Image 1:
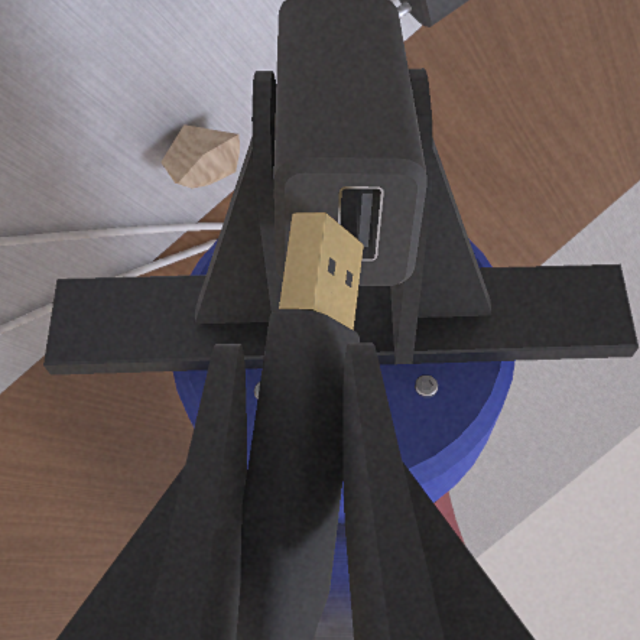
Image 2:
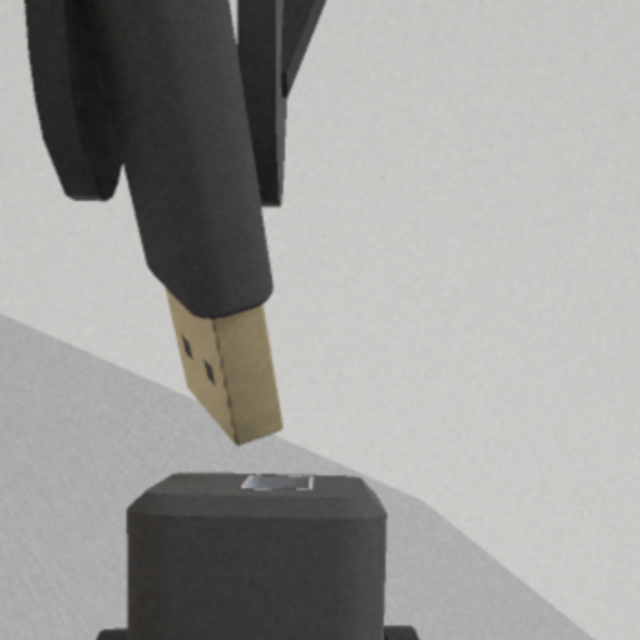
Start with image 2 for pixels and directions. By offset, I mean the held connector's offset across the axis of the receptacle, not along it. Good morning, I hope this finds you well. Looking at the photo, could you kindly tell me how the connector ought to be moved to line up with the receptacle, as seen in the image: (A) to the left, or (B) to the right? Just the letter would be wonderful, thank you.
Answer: B

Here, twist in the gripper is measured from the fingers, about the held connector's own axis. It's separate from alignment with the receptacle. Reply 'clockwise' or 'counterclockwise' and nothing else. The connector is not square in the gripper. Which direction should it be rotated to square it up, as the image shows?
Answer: clockwise

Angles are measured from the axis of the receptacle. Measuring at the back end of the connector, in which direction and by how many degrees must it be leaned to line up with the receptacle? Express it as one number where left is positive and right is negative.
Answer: -9°

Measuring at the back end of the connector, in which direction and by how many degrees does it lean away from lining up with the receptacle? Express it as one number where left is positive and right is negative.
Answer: +9°

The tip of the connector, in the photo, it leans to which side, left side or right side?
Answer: right

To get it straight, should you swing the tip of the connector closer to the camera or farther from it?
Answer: closer

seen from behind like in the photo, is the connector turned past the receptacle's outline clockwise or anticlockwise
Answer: anticlockwise

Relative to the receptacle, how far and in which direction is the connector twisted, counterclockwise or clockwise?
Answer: It's twisted 25° counterclockwise.

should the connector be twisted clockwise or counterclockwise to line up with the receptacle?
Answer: clockwise

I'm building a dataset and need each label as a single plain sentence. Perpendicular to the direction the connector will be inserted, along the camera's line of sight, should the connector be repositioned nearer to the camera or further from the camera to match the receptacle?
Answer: It should be repositioned nearer to the camera.

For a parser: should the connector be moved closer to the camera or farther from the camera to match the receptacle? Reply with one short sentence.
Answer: It should be moved closer to the camera.
